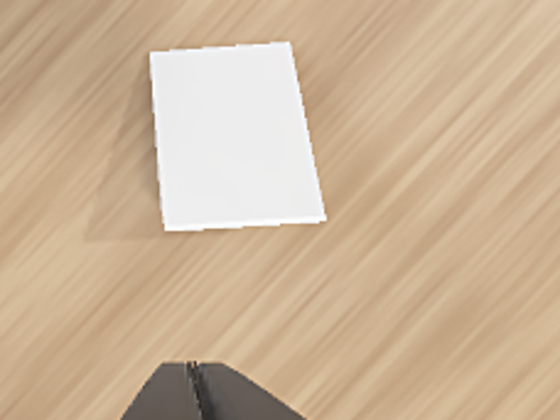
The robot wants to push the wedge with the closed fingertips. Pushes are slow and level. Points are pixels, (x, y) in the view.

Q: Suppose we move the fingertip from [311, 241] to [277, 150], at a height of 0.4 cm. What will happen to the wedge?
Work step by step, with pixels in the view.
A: In the view, it goes mostly up.
The center of mass is at [230, 152]. Projected to the push's height, it's at [227, 149].
The push's line passes right of the center of mass.
Pushing up, right of the center of mass, turns it counterclockwise.
Answer: It slides, and turns counterclockwise by about 30° (seen from above).
